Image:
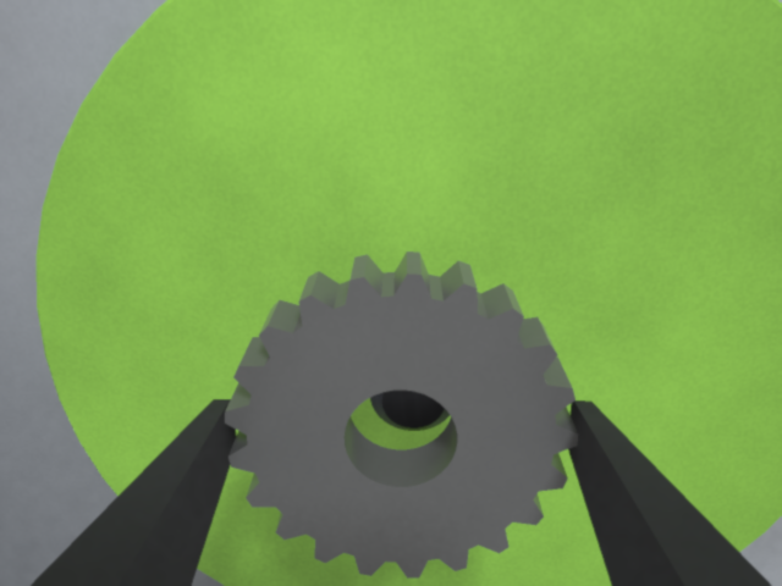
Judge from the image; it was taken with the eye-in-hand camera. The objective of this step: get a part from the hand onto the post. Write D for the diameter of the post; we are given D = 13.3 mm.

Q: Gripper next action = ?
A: Swing the part's rear end 5° away from the camera, pivoting on its leading end. Move the part 2 mm right and 2 mm away from the camera. Then guide it straight on.
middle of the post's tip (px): x=413, y=402
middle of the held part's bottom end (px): x=400, y=405
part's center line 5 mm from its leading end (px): x=400, y=424
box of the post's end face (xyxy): [381, 375, 445, 428]
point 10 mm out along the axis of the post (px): x=413, y=445
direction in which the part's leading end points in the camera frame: [0.01, -0.36, 0.93]
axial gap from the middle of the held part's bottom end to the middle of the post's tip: 3 mm
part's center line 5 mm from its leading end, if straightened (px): x=400, y=426
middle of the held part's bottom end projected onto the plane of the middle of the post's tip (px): x=401, y=392
